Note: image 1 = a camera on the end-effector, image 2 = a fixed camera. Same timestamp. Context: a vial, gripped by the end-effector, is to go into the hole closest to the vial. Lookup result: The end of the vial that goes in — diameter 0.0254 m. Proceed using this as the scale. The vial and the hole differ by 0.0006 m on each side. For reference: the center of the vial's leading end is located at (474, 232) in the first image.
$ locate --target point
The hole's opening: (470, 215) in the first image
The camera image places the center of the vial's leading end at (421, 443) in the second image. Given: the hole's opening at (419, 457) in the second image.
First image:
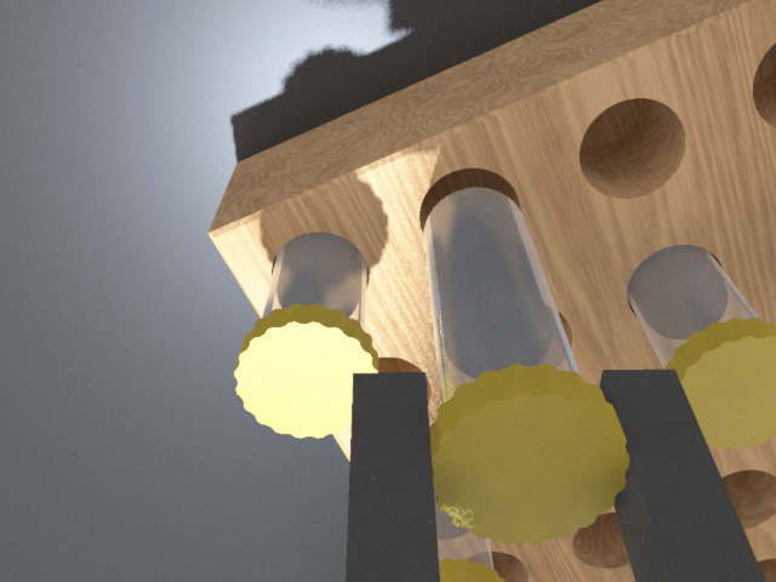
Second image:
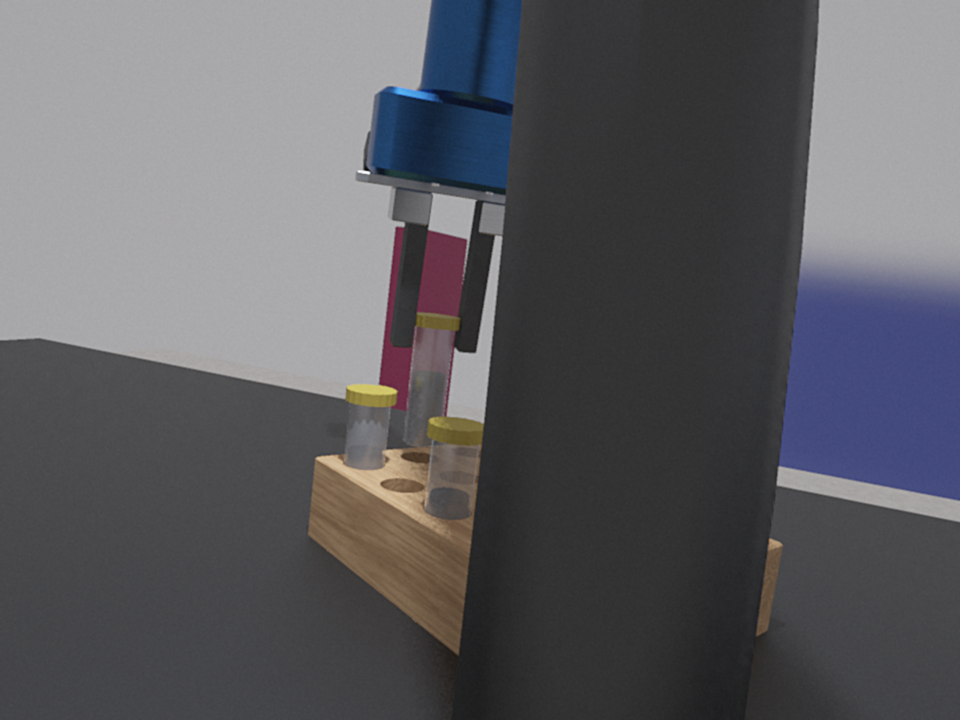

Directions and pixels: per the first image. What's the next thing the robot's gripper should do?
It's lined up and straight, so slide it straight in.
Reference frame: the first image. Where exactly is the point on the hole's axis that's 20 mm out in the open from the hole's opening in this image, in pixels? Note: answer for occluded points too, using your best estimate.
(478, 250)
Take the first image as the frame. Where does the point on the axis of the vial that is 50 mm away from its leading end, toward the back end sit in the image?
(499, 342)
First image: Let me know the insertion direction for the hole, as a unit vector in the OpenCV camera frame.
[-0.01, -0.50, 0.87]
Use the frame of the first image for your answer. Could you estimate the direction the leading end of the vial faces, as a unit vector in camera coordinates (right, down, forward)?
[-0.01, -0.50, 0.87]
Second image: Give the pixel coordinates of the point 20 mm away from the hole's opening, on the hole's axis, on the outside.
(423, 429)
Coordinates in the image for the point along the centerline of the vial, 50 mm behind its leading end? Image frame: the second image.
(429, 370)
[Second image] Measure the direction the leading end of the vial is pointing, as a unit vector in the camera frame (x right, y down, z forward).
[-0.12, 0.99, 0.11]
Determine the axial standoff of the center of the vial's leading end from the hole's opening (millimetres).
10.1 mm
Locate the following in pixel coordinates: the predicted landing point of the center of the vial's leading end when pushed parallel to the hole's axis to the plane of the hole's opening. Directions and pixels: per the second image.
(419, 457)
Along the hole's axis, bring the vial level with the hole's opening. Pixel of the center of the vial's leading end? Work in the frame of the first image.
(470, 215)
